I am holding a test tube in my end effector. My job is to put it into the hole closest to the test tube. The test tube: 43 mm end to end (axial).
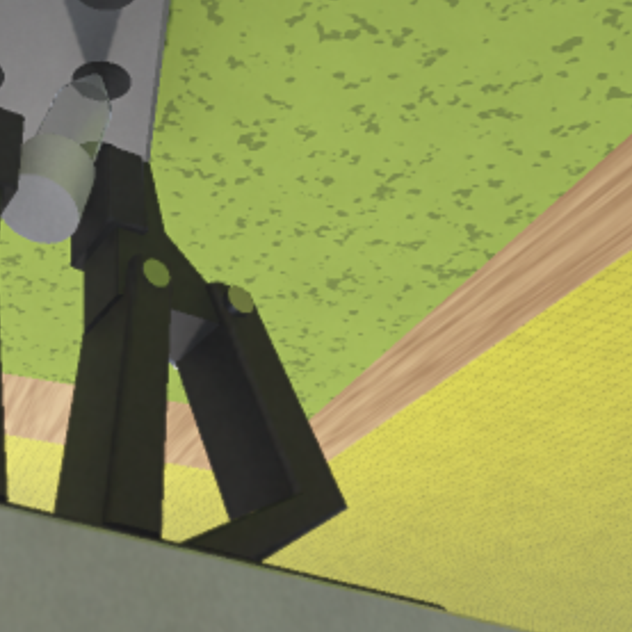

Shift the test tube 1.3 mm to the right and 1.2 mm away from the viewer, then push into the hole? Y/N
No. Swing the test tube's tail end 12° to the right and 16° away from the viewer, pivoting on its tip. Then make that move, and push it straight in.
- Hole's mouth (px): (101, 81)
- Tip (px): (95, 79)
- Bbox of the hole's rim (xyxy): [71, 61, 131, 101]
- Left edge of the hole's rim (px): (71, 79)
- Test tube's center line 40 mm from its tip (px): (41, 199)

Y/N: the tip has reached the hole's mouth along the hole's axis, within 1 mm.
Yes
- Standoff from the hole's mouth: 0.7 mm
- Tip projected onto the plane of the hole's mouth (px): (95, 77)
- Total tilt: 20°
